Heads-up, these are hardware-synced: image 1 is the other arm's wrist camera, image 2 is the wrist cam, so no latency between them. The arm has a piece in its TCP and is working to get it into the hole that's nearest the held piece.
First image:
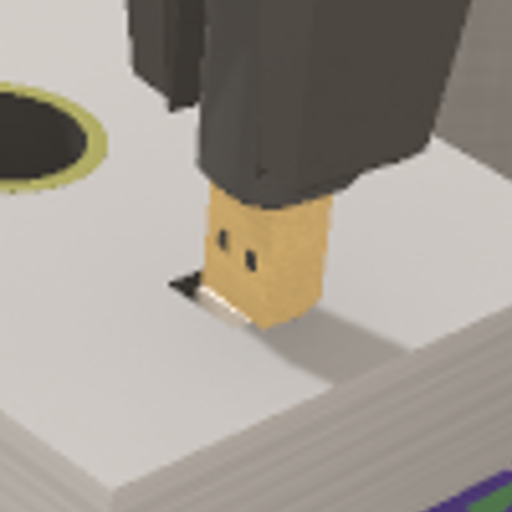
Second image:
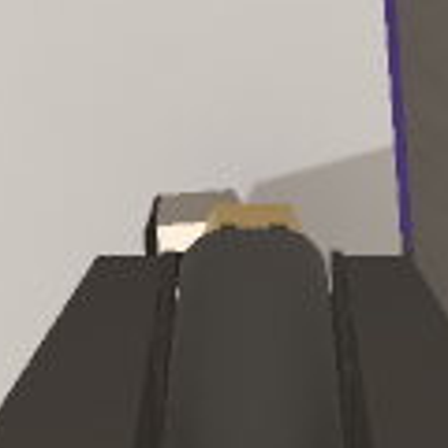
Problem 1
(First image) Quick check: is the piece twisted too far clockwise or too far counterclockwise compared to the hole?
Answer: clockwise

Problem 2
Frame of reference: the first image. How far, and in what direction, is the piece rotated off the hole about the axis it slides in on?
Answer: 5 degrees clockwise

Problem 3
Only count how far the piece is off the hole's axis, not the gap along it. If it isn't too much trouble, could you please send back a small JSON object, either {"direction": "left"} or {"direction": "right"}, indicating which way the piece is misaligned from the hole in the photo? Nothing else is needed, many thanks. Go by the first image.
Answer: {"direction": "right"}

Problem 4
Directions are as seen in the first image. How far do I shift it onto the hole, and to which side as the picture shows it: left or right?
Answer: 3 mm to the left

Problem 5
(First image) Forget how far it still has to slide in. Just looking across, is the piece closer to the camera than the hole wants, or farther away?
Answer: closer
